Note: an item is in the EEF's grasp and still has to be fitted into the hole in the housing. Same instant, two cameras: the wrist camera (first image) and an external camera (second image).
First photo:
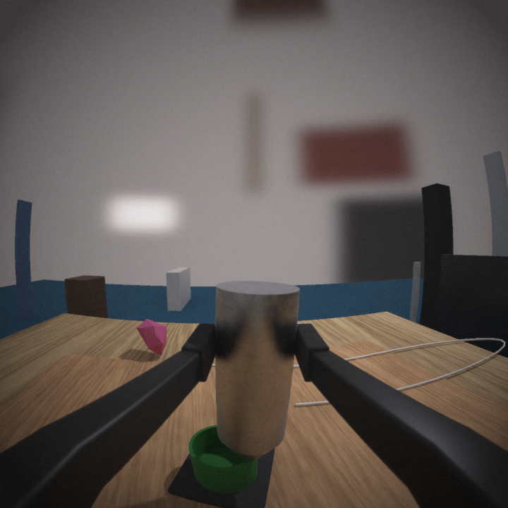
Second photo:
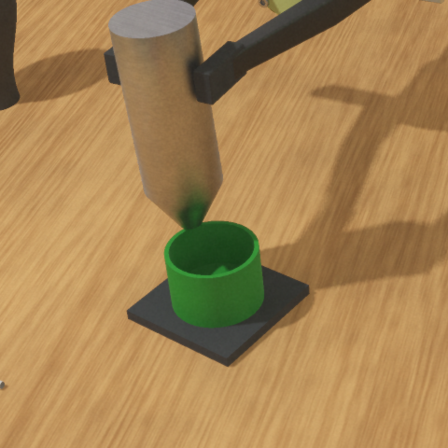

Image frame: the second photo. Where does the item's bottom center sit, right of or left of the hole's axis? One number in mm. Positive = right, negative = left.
-6.3

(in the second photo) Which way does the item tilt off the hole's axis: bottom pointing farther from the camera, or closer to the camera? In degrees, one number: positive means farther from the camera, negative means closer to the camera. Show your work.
If it were straight, the item would be seen about 55° from end-on
It's seen about 56° from end-on
Its back end leans 56 - 55 = 1° farther from the camera, so its bottom points closer to the camera
Answer: -1

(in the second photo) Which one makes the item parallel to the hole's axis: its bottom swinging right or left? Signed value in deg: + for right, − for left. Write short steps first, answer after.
Bottom at [191, 222]
50 mm back along its center line: [169, 109]
If it were straight, that would be at [174, 110]
The difference has a component of 5.1 px left
At about 2.78 px/mm, that's 5.1 / 2.78 = 1.8 mm
Its back end leans asin(1.8 / 50) = 2° that way, so its bottom points right
Answer: -2

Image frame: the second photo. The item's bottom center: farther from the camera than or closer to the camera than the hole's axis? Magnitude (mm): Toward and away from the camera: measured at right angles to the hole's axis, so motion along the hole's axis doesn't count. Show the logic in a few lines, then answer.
The second photo: bottom at [191, 222], hole at [211, 248]
The first photo: bottom at [249, 454], hole at [222, 445]
Let g be the gap along the axis, d the offset away from the second photo's camera, and s the offset to the right in the second photo
s ≈ -6.3 mm
In the second photo it looks 11.0 mm out along the axis: 0.81 g + 0.59 d + 0.01 s = 11.0
In the first photo it looks -6.3 mm out along the axis: 0.69 g - 0.65 d - 0.32 s = -6.3
Solving: g = 2.4 mm, d = 15.4 mm
Answer: 15.4 mm farther
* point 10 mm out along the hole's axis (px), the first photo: [221, 432]
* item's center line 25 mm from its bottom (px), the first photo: [251, 420]
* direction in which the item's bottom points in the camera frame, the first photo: [-0.04, 1.00, 0.00]
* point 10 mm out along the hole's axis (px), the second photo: [208, 227]
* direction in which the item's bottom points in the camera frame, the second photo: [0.11, 0.80, 0.59]
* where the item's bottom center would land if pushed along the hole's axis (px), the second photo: [191, 227]
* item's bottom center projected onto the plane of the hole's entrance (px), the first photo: [249, 457]

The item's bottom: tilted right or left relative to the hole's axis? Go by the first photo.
left

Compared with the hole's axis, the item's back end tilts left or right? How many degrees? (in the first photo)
2° right
